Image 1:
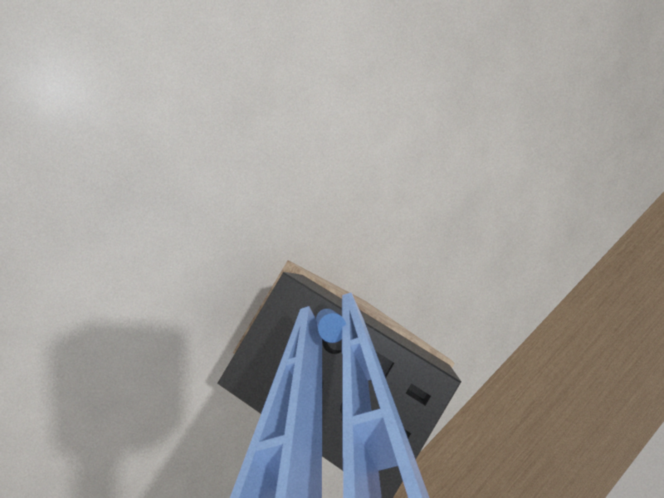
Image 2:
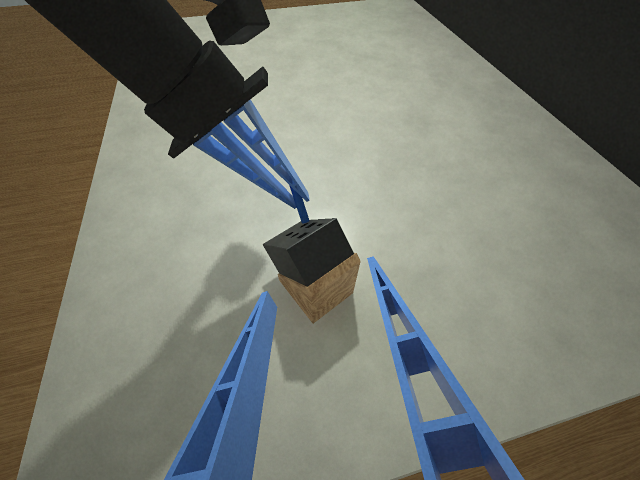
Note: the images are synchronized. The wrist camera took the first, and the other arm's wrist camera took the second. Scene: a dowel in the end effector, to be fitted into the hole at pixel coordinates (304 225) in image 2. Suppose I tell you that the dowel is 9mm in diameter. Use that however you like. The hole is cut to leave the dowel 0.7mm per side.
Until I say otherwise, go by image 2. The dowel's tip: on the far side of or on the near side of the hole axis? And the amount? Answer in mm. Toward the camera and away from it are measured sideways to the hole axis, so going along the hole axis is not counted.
Far side, 9 mm
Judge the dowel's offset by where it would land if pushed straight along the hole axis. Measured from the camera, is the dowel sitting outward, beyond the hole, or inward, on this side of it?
Outward
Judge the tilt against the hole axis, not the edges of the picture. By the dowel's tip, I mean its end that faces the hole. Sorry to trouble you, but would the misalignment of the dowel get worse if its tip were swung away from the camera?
Yes
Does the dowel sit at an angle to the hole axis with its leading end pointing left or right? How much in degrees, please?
Left, 9.3°
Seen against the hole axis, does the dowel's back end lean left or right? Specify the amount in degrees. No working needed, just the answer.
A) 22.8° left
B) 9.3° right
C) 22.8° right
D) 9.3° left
B
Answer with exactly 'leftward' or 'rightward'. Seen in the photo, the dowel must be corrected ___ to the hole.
leftward
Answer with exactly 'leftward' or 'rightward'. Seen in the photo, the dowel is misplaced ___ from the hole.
rightward
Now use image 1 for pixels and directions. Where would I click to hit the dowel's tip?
(327, 319)
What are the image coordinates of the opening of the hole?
(334, 341)
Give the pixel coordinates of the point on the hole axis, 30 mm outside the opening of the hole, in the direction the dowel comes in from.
(321, 351)
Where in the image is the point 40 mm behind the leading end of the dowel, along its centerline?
(331, 327)
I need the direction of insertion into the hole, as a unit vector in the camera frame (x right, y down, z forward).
[0.15, 0.09, 0.98]
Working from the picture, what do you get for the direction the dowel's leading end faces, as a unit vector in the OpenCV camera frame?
[-0.05, 0.11, 0.99]
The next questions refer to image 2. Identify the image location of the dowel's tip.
(305, 221)
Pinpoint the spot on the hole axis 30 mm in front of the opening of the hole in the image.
(290, 199)
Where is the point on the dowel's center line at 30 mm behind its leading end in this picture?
(297, 195)
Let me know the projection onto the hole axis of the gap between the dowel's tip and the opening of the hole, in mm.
1 mm
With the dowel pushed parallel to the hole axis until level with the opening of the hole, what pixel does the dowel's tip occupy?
(306, 222)
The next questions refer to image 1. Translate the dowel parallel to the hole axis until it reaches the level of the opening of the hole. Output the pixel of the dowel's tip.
(327, 319)
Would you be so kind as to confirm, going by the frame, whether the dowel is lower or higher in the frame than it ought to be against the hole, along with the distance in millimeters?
Higher, 9 mm
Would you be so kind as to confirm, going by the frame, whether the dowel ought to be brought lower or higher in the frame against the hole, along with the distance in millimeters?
Lower, 9 mm
